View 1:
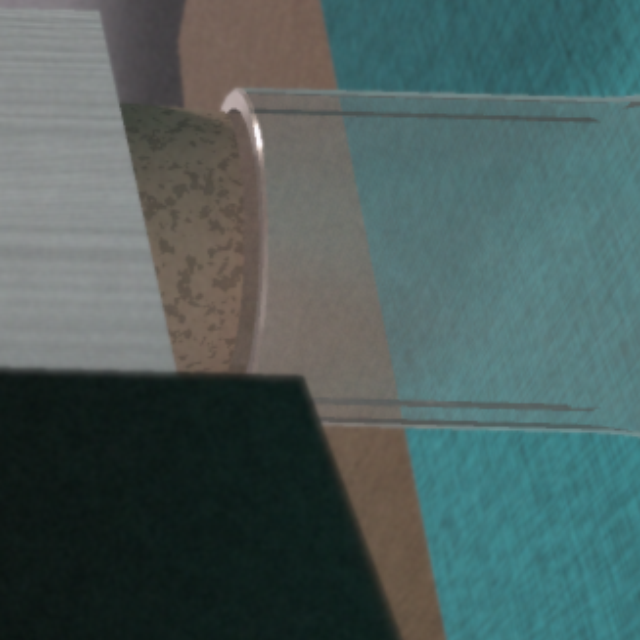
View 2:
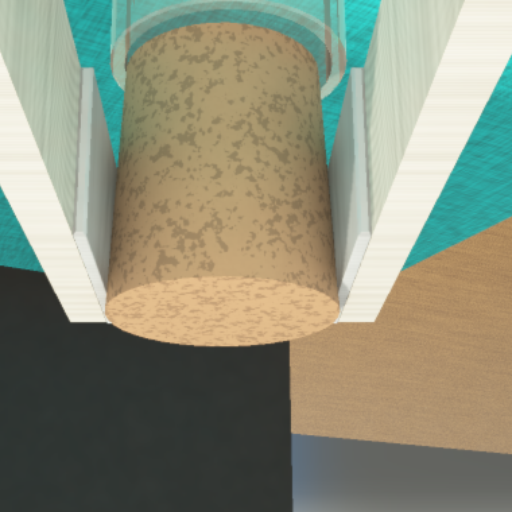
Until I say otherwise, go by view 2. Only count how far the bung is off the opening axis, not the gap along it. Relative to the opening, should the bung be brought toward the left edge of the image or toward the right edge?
It should be brought toward the right edge.
